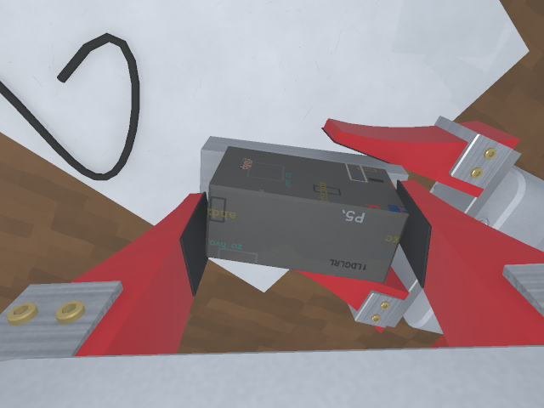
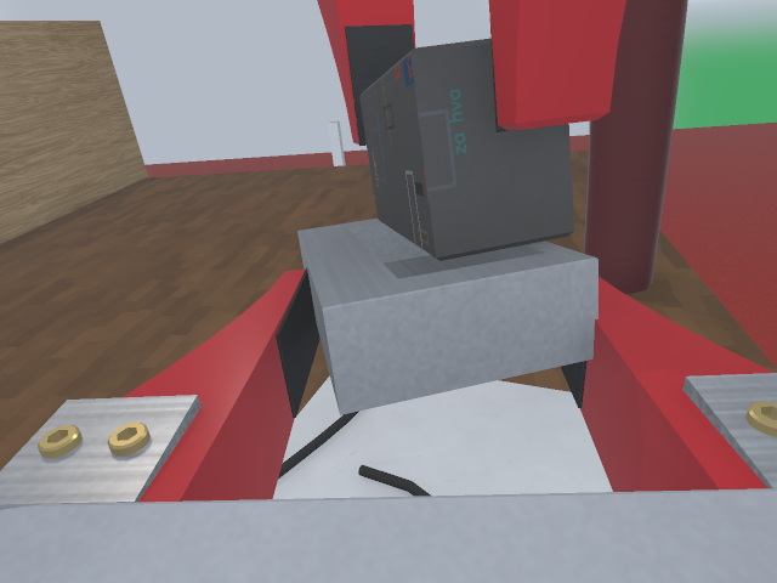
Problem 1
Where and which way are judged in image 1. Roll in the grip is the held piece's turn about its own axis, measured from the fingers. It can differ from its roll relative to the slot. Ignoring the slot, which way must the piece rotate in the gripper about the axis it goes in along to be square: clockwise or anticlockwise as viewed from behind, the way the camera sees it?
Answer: anticlockwise
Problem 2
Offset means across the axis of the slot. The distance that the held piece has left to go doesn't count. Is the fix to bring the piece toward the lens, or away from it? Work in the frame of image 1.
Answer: Away from the lens, 7.2 mm.
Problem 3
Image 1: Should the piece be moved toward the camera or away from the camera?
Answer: away from the camera
